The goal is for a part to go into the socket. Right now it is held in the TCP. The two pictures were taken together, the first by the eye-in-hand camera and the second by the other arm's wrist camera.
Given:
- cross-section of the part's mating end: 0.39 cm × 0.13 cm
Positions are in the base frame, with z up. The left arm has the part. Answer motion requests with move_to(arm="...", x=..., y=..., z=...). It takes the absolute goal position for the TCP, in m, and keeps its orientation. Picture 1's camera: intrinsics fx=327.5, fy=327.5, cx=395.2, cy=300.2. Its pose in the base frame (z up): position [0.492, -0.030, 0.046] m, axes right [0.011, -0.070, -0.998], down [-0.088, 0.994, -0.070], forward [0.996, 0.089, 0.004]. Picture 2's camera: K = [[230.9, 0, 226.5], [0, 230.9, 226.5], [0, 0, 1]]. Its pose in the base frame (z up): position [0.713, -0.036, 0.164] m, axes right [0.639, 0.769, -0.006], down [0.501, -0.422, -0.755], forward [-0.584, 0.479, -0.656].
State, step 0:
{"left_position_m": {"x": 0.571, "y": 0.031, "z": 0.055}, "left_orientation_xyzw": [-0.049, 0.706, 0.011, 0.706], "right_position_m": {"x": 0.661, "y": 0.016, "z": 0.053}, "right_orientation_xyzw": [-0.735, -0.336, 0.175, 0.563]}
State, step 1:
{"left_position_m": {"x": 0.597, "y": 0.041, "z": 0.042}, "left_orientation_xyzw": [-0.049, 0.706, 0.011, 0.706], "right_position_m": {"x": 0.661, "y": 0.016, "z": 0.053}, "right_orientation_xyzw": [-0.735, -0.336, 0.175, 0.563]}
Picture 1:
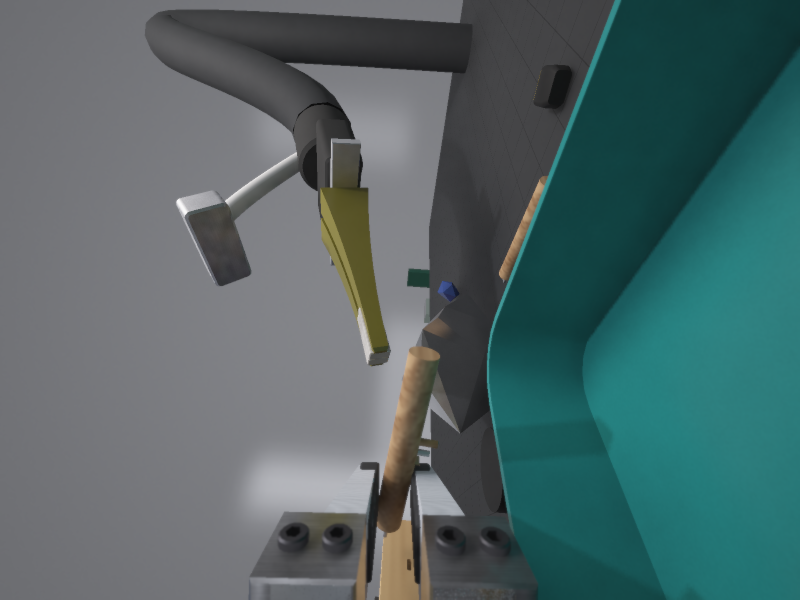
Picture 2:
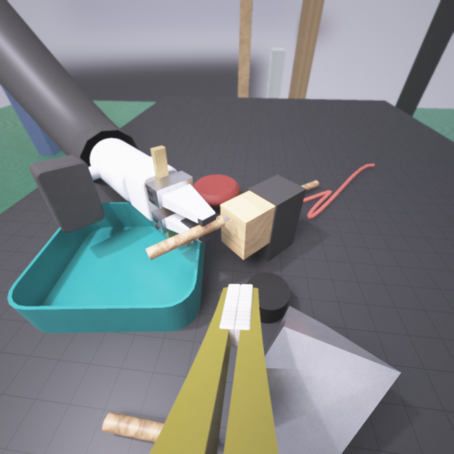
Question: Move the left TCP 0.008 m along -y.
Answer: move_to(arm="left", x=0.597, y=0.033, z=0.042)

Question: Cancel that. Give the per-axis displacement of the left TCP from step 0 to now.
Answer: {"x": 0.026, "y": 0.010, "z": -0.013}

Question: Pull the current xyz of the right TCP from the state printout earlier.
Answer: {"x": 0.661, "y": 0.016, "z": 0.053}
